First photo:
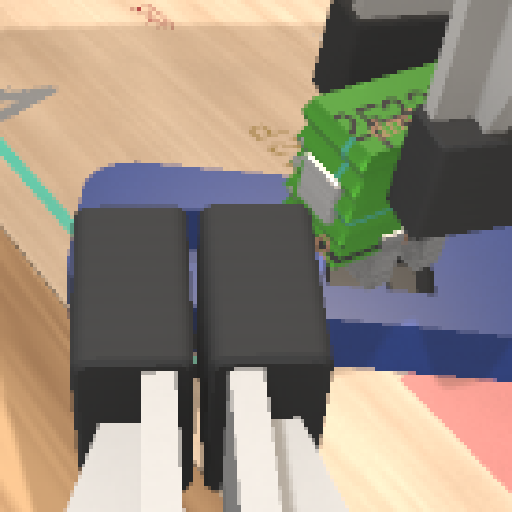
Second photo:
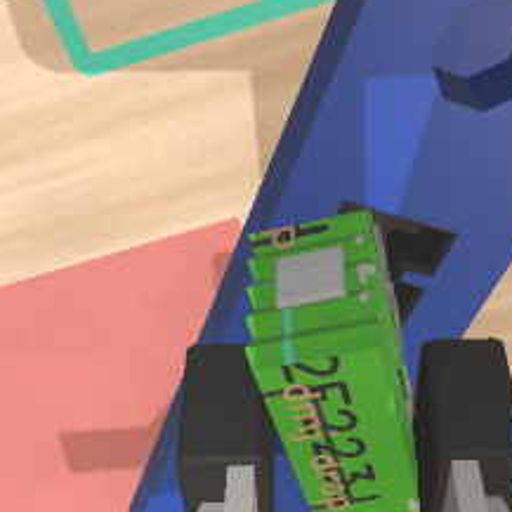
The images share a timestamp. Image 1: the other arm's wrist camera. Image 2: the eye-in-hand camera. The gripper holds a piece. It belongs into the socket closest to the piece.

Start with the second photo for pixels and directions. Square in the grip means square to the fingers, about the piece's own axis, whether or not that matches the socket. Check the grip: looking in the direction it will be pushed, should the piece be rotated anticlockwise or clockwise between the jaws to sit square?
It should be rotated clockwise between the jaws.
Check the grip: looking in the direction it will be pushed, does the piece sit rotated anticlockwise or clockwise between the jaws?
It sits rotated anticlockwise between the jaws.
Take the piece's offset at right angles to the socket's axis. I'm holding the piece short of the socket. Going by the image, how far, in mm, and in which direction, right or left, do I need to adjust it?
5.9 mm, right
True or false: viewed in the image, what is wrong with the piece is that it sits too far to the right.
False
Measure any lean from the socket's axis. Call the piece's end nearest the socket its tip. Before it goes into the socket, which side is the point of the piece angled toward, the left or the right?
It's angled toward the right.
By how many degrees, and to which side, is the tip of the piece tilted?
6° to the right
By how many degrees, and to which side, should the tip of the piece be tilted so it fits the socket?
6° to the left
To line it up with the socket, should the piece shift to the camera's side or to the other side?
the other side
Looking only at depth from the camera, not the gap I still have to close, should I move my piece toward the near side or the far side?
Toward the far side.
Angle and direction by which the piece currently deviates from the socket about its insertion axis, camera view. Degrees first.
36° counterclockwise
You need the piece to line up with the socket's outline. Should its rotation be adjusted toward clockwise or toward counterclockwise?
It should be adjusted toward clockwise.
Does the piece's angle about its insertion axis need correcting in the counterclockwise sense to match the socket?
No.
